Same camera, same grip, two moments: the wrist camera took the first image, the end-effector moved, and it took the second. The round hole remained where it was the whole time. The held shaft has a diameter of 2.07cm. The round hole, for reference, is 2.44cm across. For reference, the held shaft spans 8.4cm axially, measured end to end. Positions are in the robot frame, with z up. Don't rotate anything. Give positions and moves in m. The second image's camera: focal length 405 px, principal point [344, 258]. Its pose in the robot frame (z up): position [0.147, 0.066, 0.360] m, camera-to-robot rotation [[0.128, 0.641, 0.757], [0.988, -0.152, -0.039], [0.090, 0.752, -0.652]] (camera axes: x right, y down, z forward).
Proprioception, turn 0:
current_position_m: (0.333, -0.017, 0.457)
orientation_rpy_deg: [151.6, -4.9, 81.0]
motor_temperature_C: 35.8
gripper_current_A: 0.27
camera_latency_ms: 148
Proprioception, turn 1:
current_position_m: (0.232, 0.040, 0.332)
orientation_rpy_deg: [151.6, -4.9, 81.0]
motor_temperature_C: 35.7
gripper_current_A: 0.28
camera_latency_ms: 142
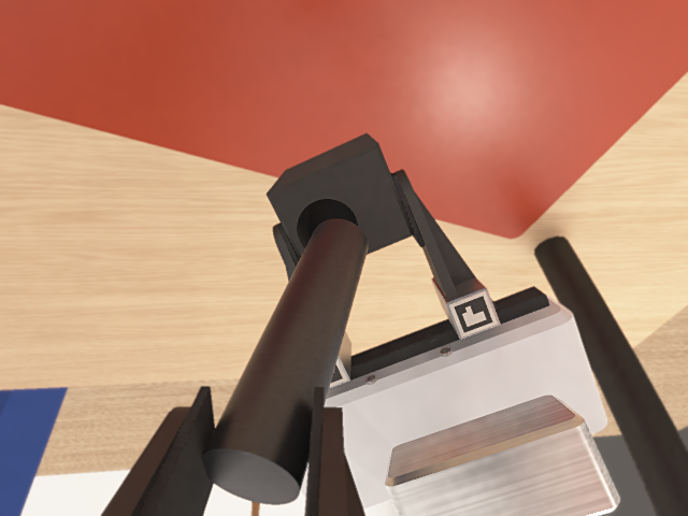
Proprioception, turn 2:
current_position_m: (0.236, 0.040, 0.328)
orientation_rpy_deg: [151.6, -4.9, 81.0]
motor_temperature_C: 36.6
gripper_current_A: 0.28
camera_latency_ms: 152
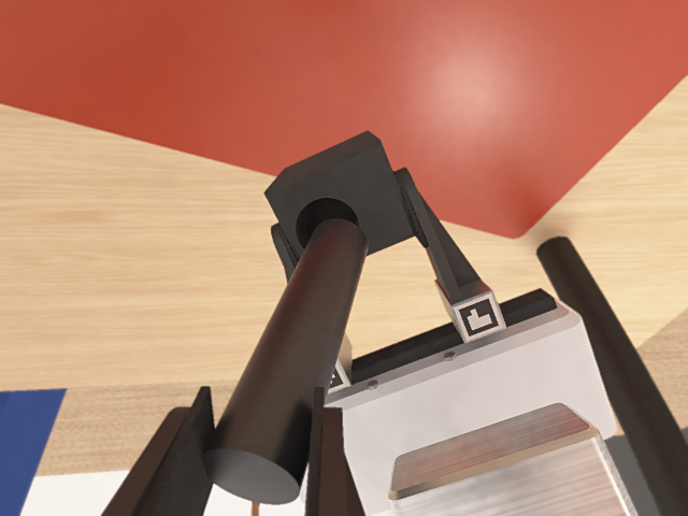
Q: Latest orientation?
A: [151.6, -4.9, 81.0]
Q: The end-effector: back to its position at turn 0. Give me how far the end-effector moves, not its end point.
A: (0.097, -0.057, 0.129)
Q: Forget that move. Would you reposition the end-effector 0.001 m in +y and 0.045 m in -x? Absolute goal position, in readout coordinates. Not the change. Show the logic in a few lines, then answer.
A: Now at (0.236, 0.040, 0.328)
Move by (-0.045, 0.001, 0.000)
x: 0.236 - 0.045 = 0.191
y: 0.040 + 0.001 = 0.041
z: 0.328 + 0.000 = 0.328
Answer: (0.191, 0.041, 0.328)
